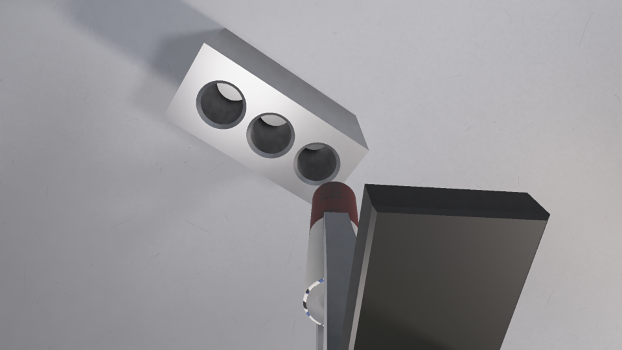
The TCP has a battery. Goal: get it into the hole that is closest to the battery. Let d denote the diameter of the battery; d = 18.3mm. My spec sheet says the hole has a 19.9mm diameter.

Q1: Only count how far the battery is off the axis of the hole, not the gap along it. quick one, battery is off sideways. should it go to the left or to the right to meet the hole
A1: to the left

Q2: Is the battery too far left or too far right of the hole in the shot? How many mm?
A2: Right, 5.9 mm

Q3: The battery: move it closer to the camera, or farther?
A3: Closer
